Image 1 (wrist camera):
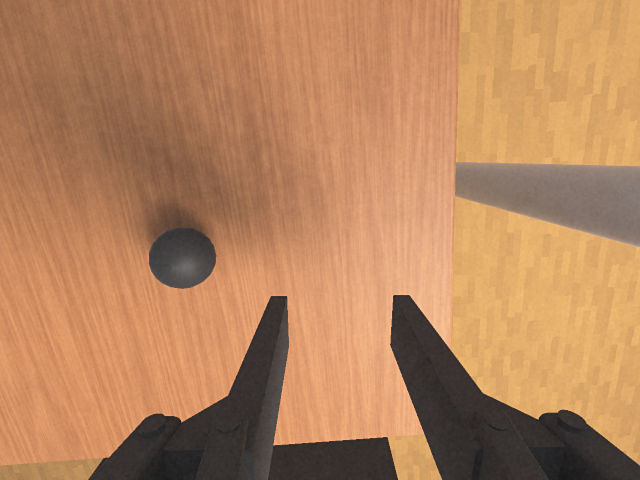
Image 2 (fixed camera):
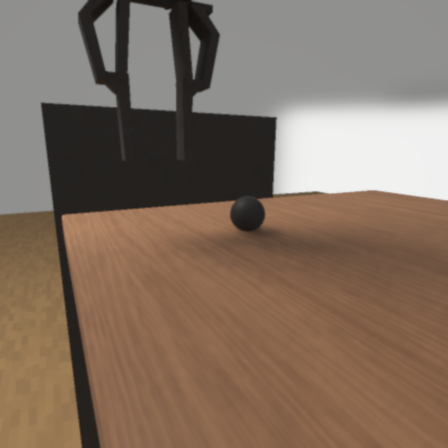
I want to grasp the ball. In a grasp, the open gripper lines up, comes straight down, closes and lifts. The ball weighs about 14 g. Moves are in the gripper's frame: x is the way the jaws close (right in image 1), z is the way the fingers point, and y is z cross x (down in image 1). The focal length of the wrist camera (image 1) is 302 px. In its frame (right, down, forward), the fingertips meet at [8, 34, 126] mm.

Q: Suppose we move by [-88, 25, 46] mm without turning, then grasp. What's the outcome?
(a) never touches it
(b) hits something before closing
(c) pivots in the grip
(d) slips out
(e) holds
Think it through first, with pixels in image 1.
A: Open fingertips: [146, 320] and [219, 319]
Their height above the table: 25 mm
Way in: clear.
Between the pads: nothing. They close 8 mm to the side of it.
Answer: a
